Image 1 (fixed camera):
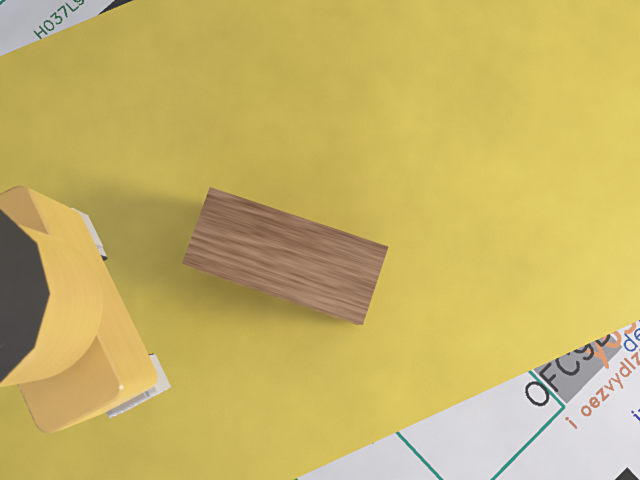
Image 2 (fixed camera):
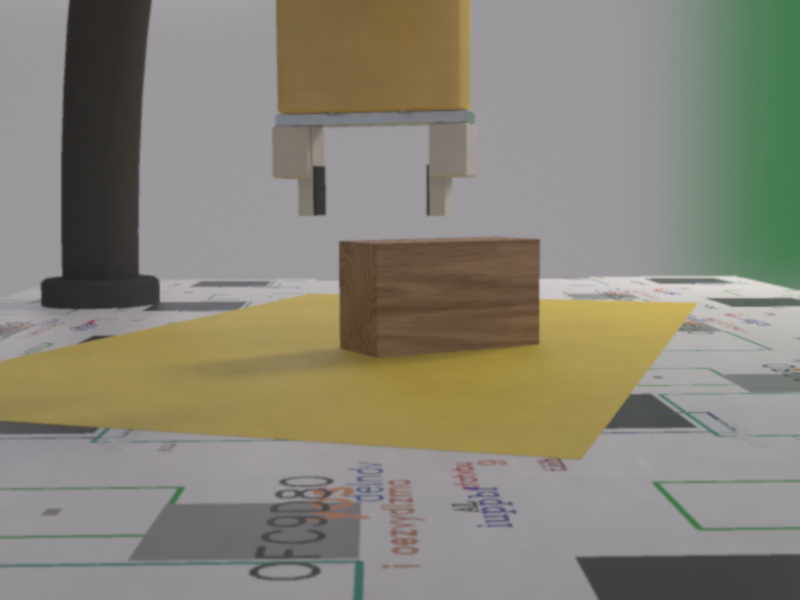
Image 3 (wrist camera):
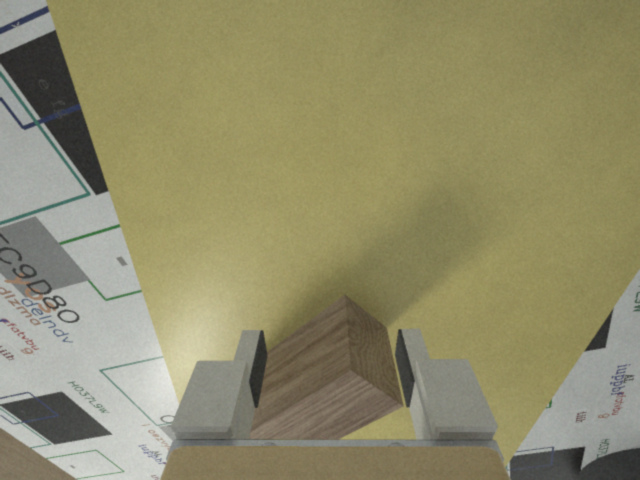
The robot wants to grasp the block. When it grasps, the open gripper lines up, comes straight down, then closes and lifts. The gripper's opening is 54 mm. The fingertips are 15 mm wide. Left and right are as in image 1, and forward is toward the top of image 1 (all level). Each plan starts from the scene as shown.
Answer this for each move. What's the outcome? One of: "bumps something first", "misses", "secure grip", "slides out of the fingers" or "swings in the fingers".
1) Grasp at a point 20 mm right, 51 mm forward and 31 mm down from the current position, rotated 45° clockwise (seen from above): misses
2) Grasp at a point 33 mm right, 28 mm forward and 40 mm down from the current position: slides out of the fingers
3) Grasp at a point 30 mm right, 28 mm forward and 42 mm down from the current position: slides out of the fingers
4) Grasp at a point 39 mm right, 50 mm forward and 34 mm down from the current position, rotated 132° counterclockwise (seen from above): secure grip
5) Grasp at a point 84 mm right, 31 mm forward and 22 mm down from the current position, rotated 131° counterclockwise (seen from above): secure grip
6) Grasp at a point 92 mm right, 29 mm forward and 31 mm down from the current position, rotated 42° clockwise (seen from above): secure grip
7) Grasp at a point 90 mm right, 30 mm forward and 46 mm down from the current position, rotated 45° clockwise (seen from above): secure grip
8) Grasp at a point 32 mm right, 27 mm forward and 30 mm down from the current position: slides out of the fingers
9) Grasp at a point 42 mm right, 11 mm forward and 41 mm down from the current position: bumps something first
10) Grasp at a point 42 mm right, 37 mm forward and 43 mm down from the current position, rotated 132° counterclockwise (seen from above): bumps something first
